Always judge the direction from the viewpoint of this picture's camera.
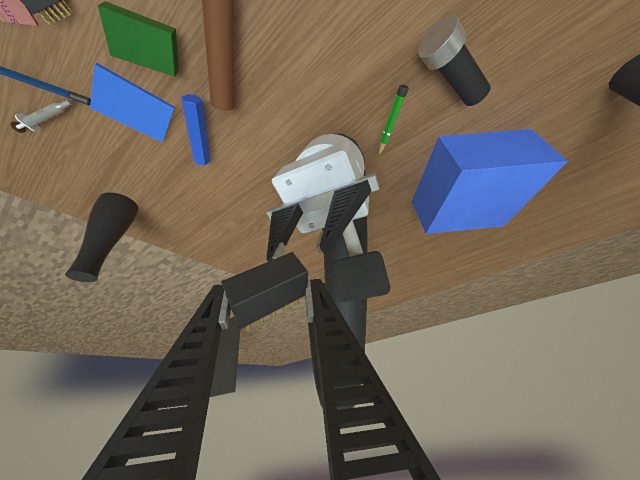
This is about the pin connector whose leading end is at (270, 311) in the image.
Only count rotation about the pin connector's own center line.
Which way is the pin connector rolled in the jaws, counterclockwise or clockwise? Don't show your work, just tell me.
Counterclockwise
